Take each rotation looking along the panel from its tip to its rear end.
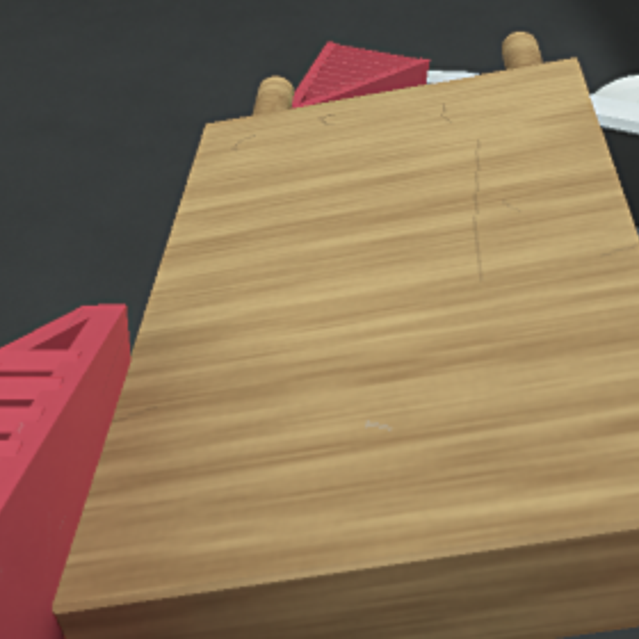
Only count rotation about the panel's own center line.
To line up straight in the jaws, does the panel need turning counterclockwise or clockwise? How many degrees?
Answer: Counterclockwise, 11°
